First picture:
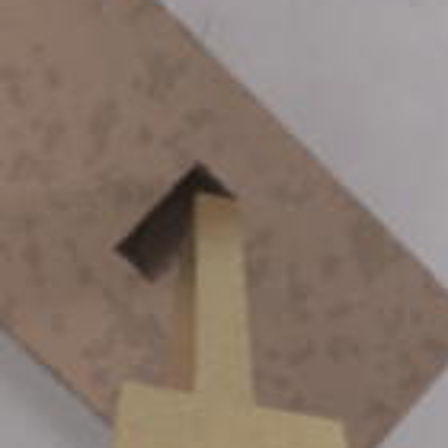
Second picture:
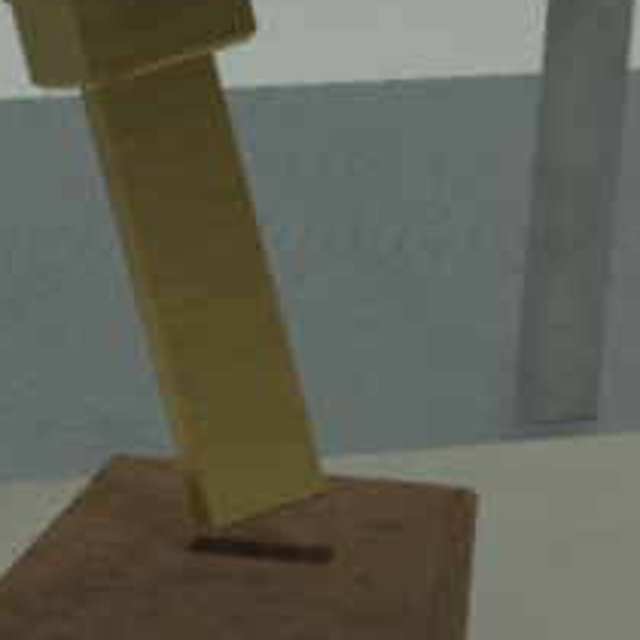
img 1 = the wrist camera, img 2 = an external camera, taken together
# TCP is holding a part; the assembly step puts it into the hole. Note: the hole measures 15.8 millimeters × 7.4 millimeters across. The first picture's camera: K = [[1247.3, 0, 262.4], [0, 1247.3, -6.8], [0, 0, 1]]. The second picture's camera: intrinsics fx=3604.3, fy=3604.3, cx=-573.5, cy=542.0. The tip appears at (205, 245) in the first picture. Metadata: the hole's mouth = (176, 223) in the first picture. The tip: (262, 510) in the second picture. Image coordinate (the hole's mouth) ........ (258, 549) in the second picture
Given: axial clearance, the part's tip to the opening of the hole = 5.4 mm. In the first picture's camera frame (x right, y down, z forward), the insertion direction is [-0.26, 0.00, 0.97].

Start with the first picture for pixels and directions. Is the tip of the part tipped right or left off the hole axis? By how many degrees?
11.9° right
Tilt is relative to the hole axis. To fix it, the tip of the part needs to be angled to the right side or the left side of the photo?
It needs to be angled to the left side.
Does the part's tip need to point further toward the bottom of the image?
Yes
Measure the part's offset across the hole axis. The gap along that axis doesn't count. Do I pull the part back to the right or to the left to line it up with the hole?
left
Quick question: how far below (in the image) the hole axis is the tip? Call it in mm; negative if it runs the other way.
+1.9
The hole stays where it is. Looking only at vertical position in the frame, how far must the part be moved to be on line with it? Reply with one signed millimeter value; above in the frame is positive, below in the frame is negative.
+1.9 mm
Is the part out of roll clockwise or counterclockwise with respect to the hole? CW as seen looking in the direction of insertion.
Counterclockwise
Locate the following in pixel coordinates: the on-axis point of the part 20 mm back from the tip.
(206, 319)
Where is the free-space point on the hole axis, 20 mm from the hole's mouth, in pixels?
(209, 254)
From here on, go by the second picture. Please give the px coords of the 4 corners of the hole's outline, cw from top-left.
(195, 533), (334, 548), (324, 564), (182, 549)
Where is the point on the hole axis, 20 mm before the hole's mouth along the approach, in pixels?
(269, 377)
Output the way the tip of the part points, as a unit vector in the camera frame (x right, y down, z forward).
[0.29, 0.95, 0.16]
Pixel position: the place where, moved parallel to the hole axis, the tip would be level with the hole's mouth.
(259, 557)
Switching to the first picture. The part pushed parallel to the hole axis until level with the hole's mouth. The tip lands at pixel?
(196, 236)
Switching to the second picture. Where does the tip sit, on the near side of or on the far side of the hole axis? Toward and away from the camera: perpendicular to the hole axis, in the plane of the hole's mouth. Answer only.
Near side
